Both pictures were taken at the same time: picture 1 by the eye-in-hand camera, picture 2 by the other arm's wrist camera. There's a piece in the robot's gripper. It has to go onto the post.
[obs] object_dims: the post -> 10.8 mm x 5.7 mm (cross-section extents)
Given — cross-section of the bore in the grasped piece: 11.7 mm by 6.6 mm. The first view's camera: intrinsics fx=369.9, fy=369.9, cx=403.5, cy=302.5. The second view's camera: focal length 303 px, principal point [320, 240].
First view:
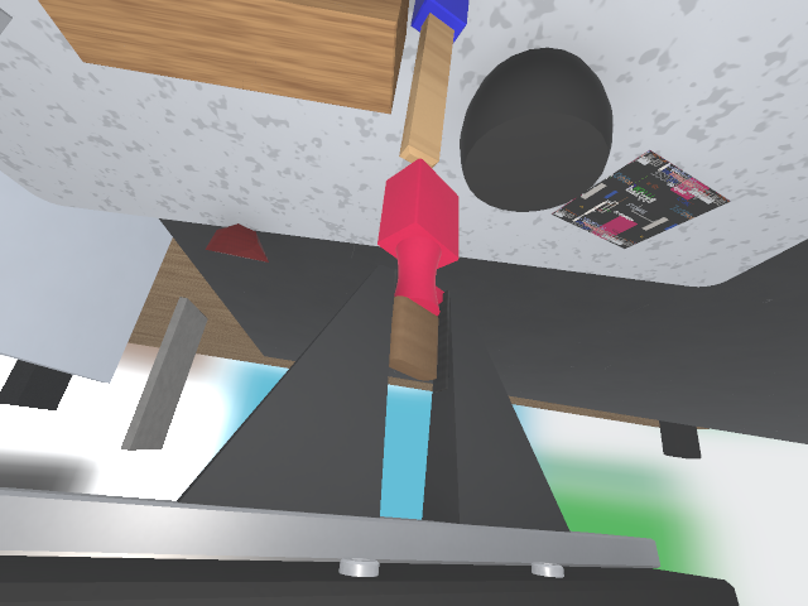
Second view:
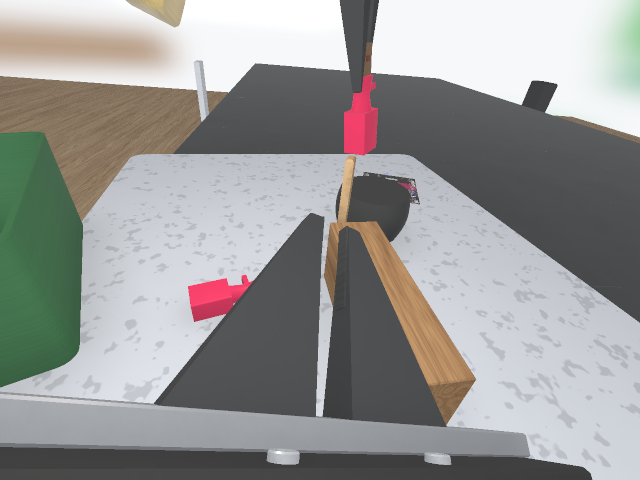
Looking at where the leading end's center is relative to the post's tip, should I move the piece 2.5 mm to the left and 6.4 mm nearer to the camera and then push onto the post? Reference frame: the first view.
No. Tilt the piece's back end 2.5° to the left and 7.0° further from the camera, pivoting on its leading end. Turn it 18.0° anticlockwise, as seen from its back end. Then make that move, and push it straight on.
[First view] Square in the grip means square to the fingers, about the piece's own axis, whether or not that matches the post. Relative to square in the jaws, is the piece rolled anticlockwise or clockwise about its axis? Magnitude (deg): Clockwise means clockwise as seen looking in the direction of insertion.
18.0° clockwise
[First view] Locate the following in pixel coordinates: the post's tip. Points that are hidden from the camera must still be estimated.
[418, 162]
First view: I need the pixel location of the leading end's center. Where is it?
[422, 189]
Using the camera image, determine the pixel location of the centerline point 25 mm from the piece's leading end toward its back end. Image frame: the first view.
[418, 252]
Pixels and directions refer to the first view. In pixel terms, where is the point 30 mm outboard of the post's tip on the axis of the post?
[406, 247]
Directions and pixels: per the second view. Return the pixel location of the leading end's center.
[360, 149]
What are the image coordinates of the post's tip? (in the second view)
[351, 157]
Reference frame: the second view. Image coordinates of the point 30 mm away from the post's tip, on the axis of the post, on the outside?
[358, 108]
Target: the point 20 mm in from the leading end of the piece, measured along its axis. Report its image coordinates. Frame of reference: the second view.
[361, 117]
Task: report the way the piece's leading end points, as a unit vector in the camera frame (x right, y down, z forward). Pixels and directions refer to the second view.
[0.05, 0.83, 0.55]
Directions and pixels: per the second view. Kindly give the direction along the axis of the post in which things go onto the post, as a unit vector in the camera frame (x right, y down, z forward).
[-0.08, 0.82, 0.56]
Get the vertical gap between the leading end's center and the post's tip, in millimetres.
4.3
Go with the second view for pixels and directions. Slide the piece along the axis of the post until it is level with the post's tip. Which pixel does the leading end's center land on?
[359, 156]
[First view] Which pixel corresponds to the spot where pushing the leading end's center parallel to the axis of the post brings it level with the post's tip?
[424, 178]
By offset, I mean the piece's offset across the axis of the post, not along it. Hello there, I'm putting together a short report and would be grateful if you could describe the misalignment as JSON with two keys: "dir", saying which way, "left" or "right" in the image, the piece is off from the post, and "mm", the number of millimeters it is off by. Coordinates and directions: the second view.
{"dir": "right", "mm": 5.2}
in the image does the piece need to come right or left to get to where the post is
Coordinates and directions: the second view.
left
